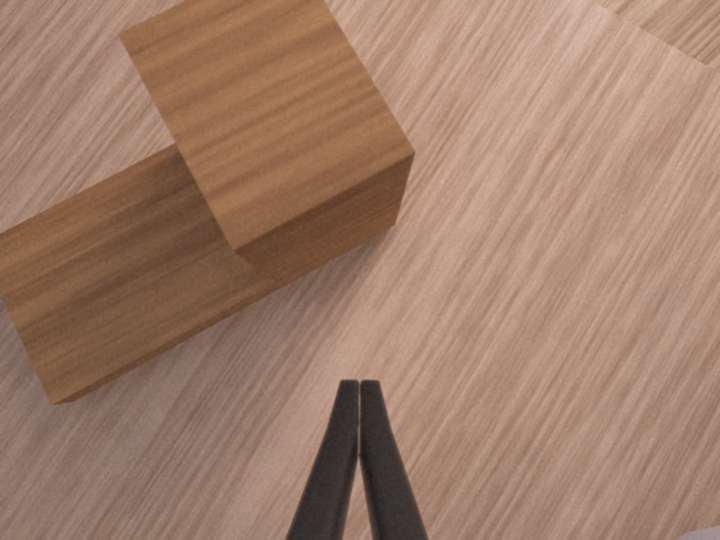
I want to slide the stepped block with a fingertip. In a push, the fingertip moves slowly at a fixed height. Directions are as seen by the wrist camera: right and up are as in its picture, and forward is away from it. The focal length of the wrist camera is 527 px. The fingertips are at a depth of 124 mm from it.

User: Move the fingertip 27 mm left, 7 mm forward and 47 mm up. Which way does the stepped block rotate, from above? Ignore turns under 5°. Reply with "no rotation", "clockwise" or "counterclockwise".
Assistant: no rotation

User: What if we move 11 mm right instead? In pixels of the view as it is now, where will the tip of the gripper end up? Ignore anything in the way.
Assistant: (405, 398)

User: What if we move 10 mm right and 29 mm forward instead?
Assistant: (395, 374)

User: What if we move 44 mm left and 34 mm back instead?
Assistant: (100, 447)

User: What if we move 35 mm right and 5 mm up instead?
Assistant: (508, 377)

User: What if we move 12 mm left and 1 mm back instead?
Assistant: (306, 398)

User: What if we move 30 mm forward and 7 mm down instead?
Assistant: (359, 395)
